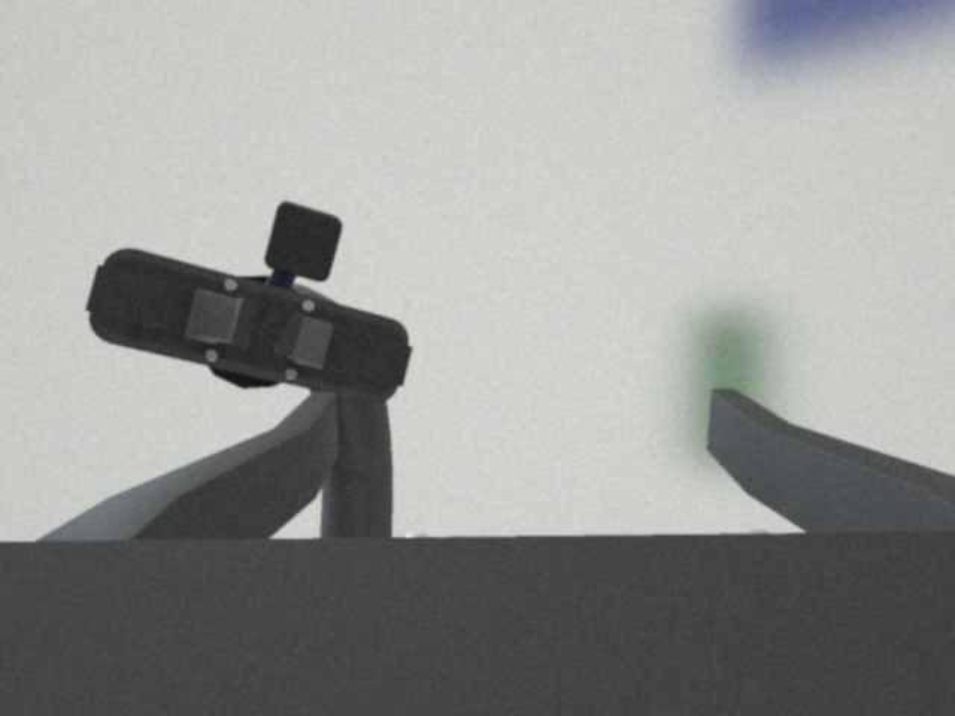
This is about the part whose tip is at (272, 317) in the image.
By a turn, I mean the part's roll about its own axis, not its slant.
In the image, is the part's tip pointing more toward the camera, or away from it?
Toward

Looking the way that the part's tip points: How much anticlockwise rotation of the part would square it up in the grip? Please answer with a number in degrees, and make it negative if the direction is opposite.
-19
